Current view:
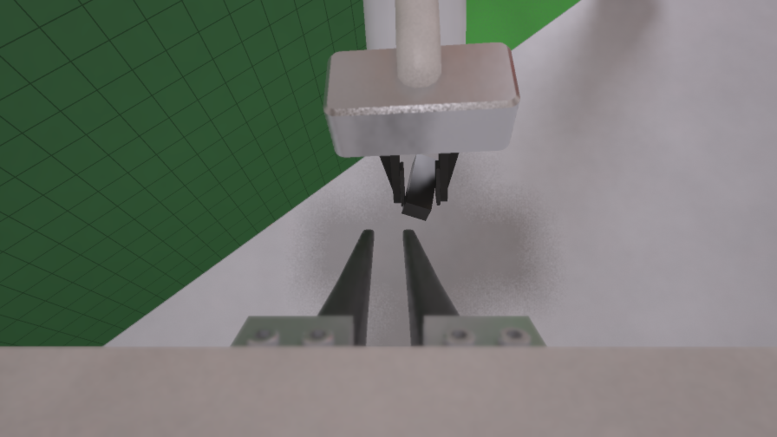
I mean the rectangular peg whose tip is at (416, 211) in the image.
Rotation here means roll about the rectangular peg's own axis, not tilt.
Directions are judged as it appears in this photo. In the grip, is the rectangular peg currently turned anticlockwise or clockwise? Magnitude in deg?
Clockwise, 18.3 degrees
